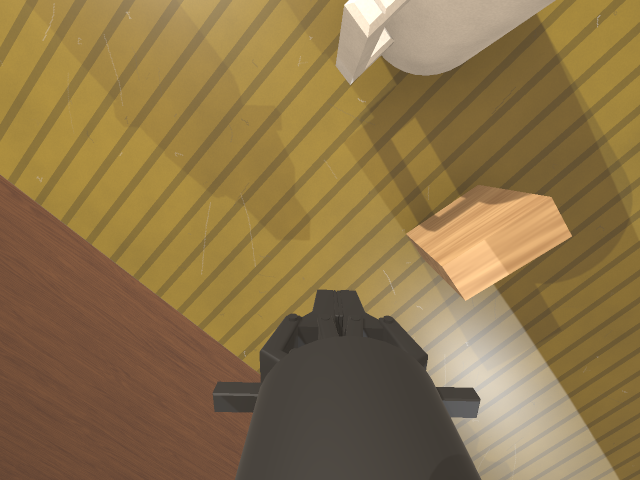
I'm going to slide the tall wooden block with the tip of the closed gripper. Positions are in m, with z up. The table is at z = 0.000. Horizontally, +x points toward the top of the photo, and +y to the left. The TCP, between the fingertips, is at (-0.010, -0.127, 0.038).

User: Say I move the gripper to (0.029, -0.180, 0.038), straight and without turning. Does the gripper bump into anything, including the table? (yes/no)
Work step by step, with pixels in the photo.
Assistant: Path of the gripper's tip: (336, 302) to (433, 239)
Height above the table: 0.038 m to 0.038 m
After 0.042 m, a finger hits the tall wooden block at (443, 267).
Answer: yes
